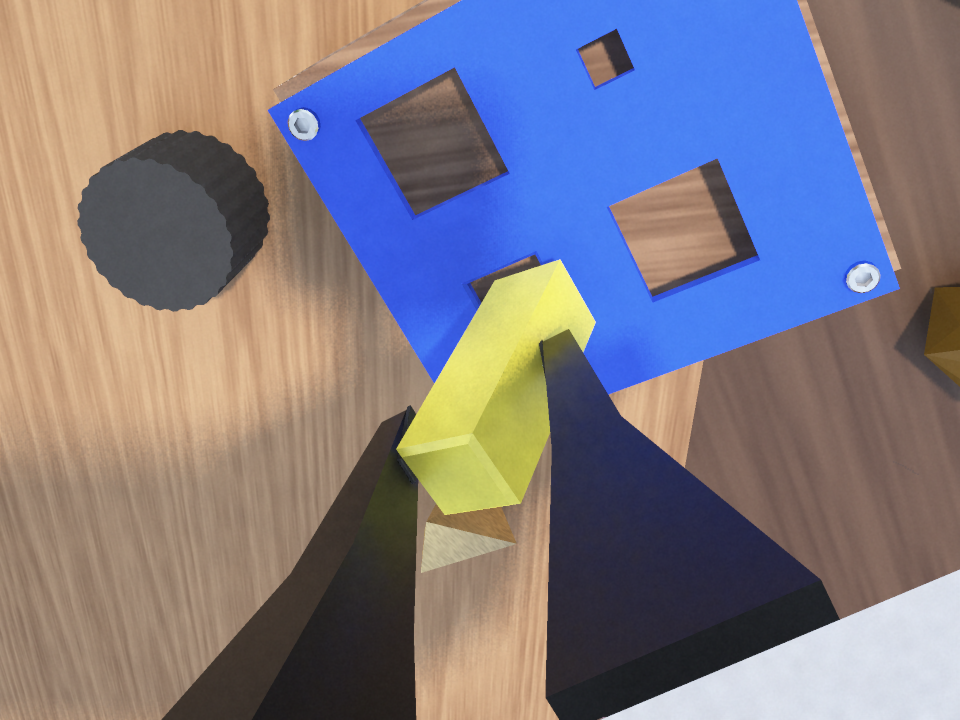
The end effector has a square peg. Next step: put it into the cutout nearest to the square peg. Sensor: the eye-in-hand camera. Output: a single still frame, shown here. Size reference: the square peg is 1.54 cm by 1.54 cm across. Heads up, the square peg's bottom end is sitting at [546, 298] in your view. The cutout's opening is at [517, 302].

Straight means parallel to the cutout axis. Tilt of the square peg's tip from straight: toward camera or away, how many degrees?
Toward, 13°
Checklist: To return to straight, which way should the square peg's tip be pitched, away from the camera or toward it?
The tip should be pitched 13° away from the camera.
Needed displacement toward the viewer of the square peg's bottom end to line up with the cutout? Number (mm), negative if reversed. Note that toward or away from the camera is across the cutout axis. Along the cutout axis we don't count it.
-4.9
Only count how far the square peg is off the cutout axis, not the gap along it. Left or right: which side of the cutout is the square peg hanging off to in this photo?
right
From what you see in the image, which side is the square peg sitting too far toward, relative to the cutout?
The right
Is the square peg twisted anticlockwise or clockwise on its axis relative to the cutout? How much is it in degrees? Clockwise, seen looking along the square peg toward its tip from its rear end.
Anticlockwise, 1°
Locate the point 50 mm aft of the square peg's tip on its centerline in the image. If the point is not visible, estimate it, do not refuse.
[458, 474]
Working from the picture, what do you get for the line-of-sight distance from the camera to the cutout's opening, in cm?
18.7 cm
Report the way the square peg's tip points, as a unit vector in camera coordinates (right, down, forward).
[0.33, -0.61, 0.72]
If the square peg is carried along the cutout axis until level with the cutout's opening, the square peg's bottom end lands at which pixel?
[548, 288]
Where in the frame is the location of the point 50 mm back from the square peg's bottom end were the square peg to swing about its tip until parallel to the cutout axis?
[516, 436]
